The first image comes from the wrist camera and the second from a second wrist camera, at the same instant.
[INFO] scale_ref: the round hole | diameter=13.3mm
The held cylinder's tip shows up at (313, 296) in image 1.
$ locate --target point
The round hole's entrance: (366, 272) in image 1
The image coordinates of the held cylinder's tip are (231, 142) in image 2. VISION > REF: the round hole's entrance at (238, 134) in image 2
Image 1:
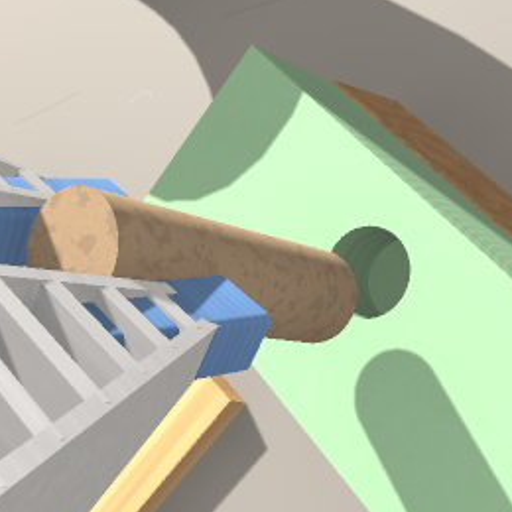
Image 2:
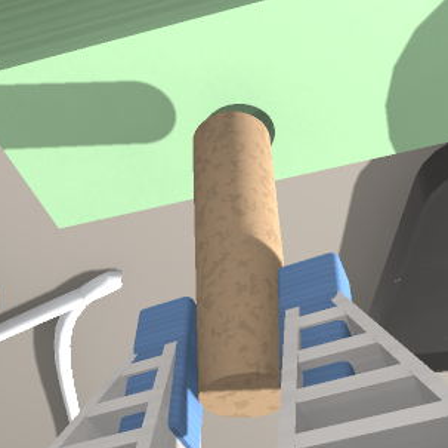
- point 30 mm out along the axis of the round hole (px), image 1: (239, 246)
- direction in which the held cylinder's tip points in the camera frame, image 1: [0.67, 0.12, 0.73]
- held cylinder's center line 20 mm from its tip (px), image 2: (237, 235)
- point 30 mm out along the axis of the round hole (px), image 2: (248, 264)
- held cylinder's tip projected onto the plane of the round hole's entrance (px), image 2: (229, 111)
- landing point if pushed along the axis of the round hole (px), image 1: (343, 300)
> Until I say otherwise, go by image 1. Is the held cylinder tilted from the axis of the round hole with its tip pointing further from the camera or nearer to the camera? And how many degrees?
1° further
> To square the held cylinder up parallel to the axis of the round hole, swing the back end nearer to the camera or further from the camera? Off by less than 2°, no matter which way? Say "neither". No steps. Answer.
neither
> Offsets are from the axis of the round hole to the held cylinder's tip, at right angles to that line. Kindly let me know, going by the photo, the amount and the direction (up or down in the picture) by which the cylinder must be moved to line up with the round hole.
Up, 4.6 mm
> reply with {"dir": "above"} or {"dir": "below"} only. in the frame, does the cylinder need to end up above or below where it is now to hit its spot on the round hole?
{"dir": "above"}
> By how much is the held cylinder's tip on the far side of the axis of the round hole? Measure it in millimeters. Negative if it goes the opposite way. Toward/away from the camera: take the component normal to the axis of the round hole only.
2.6
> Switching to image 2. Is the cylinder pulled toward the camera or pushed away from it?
pulled
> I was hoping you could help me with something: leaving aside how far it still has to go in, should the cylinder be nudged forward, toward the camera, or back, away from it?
back
